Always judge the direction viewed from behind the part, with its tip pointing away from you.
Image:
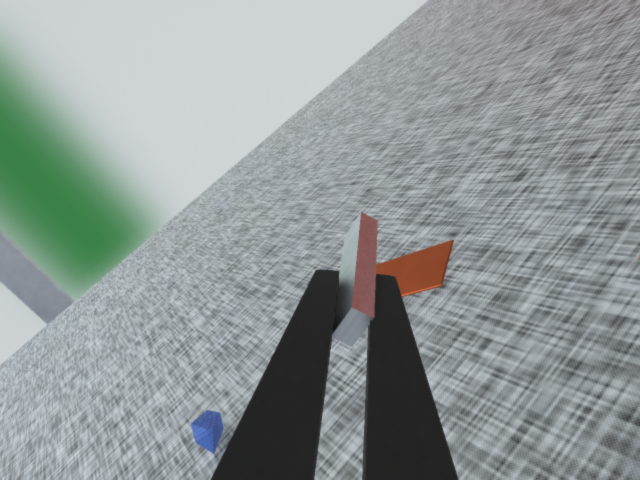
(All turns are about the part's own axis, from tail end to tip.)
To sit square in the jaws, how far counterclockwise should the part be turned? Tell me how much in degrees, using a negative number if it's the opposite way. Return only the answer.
25

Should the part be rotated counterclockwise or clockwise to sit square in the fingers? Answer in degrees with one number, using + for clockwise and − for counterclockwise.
-25
